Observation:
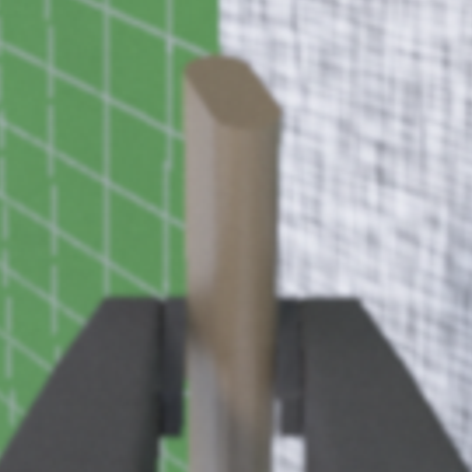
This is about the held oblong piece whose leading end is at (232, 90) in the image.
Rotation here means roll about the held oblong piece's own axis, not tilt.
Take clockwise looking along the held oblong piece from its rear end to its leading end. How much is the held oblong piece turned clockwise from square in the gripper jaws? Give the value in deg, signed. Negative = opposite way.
19
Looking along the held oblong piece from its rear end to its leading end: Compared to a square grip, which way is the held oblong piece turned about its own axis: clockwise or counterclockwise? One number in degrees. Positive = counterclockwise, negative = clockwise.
-19
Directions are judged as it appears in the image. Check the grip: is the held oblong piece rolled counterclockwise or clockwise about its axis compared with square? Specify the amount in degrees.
19° counterclockwise
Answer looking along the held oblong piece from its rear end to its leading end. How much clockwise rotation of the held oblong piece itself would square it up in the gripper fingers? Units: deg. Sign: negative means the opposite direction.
-19
